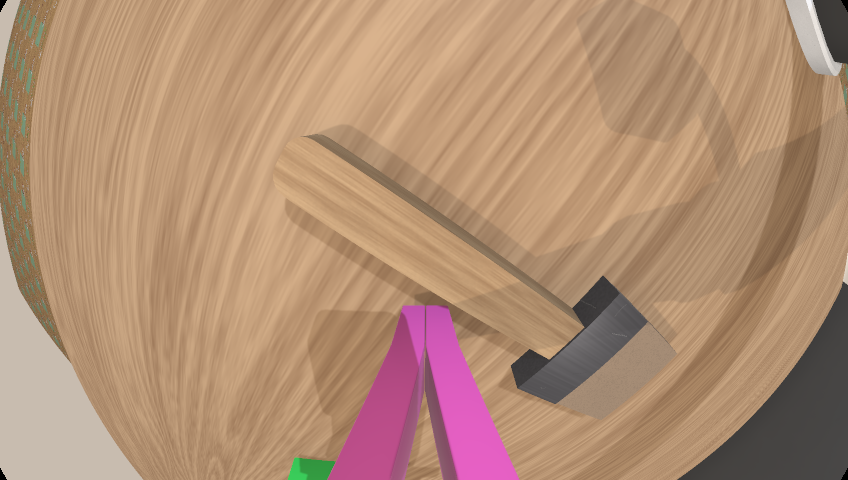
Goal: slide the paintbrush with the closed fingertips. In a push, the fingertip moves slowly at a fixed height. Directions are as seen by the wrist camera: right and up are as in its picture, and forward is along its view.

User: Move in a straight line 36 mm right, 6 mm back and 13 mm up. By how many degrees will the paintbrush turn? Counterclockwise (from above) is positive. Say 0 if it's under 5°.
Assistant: -20

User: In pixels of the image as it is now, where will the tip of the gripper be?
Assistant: (533, 293)

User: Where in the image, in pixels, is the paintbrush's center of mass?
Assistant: (563, 335)
